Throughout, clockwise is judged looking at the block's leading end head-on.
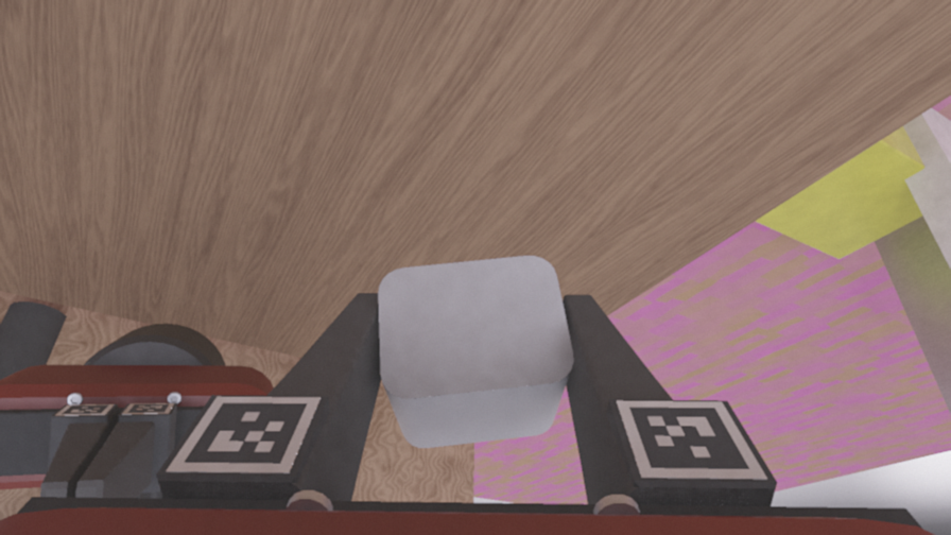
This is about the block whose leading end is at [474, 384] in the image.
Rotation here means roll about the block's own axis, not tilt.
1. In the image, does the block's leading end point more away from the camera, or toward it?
away
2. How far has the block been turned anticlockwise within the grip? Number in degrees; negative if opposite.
-7
